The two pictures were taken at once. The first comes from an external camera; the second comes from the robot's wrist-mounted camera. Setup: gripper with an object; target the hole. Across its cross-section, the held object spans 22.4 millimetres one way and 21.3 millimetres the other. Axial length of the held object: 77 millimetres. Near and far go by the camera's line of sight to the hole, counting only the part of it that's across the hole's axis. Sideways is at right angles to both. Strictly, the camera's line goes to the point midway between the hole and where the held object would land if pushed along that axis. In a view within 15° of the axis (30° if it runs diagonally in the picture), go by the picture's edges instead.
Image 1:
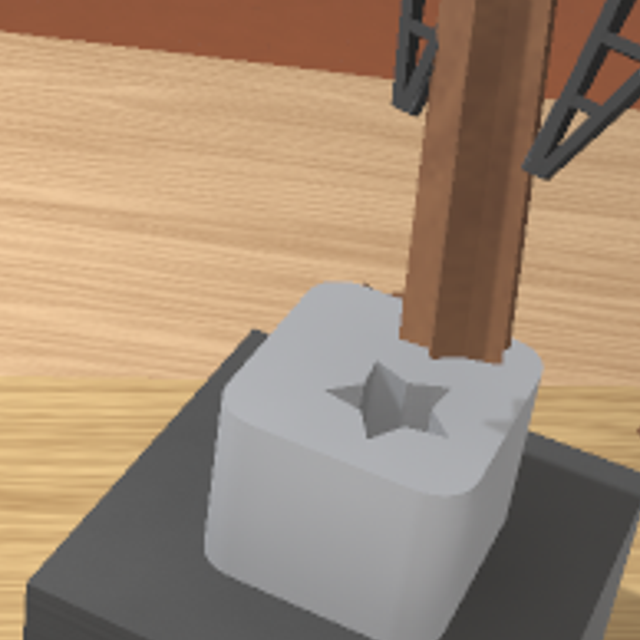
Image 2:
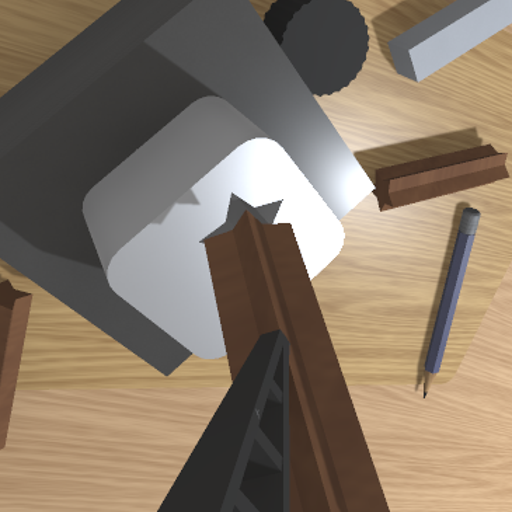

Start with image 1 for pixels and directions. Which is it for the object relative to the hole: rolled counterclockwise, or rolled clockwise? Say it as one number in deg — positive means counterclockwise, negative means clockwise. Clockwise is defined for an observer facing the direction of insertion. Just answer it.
-9.7

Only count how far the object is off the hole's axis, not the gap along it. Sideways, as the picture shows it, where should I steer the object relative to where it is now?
Further left

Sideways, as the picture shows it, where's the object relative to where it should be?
Too far right

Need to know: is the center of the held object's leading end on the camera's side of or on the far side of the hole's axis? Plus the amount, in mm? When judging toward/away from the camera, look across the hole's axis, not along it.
2.1 mm to the camera's side

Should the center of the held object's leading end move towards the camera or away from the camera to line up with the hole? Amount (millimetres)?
2.1 mm away

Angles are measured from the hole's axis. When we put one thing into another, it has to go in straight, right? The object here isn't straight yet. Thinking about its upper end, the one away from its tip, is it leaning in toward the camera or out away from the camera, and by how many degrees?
Out away from the camera, 19.9 degrees.

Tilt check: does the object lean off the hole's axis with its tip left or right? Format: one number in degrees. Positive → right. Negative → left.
4.2

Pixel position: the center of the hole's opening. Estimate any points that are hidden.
[393, 402]

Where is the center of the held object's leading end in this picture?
[457, 348]

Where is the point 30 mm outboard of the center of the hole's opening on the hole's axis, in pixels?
[417, 281]

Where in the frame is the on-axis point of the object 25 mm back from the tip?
[473, 225]

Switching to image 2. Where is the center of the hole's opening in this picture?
[246, 231]

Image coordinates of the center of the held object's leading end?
[248, 240]

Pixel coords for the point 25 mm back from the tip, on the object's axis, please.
[270, 320]

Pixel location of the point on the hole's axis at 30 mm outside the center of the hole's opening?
[291, 286]

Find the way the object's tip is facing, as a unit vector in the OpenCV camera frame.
[-0.28, -0.67, 0.69]

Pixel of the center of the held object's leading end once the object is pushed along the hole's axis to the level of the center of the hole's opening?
[224, 210]

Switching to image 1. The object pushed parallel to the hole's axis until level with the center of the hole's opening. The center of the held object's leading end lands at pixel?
[442, 419]
